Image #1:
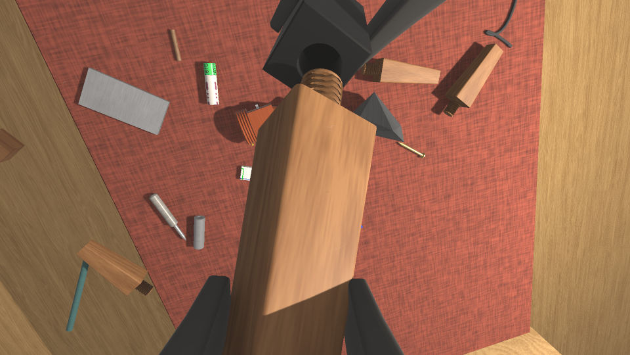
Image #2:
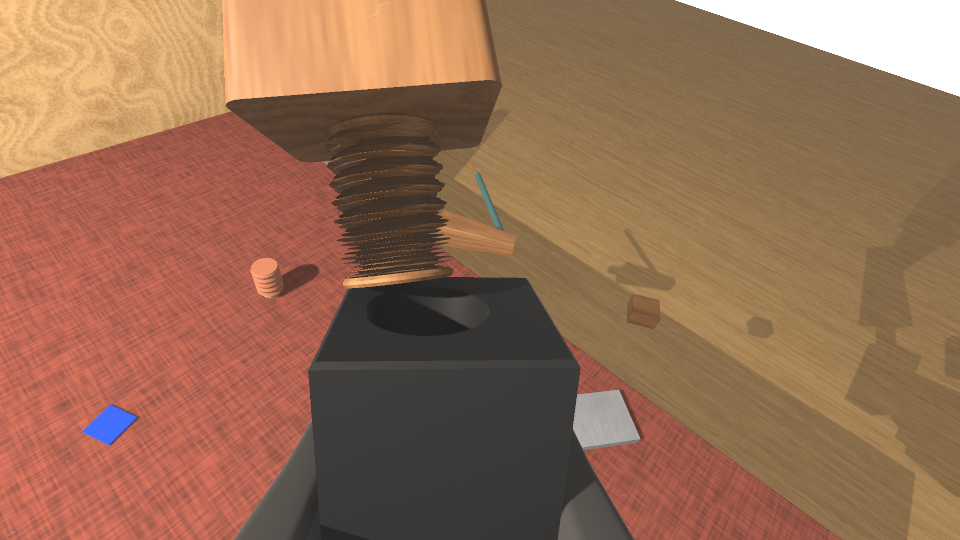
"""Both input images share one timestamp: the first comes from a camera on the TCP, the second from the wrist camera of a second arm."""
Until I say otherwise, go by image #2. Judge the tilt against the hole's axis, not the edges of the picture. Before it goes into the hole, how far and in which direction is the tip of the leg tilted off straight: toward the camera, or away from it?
17° toward the camera
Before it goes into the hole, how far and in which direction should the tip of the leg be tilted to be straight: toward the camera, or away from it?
17° away from the camera
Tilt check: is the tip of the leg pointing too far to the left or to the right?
right
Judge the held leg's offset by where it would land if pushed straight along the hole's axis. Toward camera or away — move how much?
4.1 mm toward the camera.
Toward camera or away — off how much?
4.1 mm away from the camera.
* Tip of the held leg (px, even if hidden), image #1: (321, 84)
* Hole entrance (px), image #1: (319, 67)
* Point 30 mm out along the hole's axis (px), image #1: (313, 108)
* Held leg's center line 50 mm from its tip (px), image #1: (302, 208)
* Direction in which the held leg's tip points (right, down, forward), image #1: [0.13, -0.87, 0.48]
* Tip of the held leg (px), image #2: (400, 281)
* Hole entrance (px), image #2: (427, 308)
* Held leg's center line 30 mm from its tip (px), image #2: (374, 67)
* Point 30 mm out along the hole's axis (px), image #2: (430, 68)
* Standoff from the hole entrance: 2.4 mm
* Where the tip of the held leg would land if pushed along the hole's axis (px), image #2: (400, 297)
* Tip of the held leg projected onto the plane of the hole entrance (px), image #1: (322, 81)
